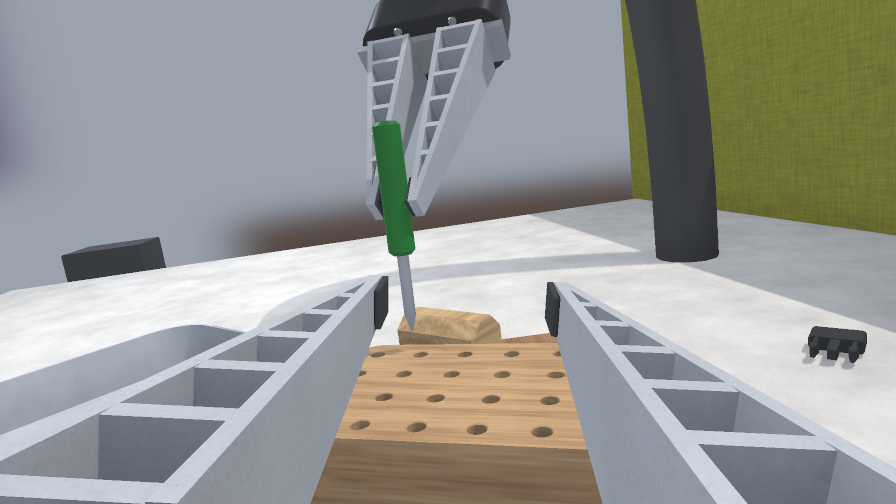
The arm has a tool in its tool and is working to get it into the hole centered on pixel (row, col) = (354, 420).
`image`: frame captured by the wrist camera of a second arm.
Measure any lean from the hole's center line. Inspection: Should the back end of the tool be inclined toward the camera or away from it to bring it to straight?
The back end should be inclined 2° toward the camera.
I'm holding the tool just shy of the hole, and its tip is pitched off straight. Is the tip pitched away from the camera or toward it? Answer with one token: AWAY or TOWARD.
TOWARD
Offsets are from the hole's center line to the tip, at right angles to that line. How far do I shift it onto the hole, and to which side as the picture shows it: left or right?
2.4 mm to the right
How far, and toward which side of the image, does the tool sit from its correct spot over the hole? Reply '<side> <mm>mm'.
left 2.4mm
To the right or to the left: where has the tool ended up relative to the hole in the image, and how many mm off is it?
To the left, 2.4 mm
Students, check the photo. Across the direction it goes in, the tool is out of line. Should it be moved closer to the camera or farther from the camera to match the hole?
Closer
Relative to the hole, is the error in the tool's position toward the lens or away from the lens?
Away from the lens
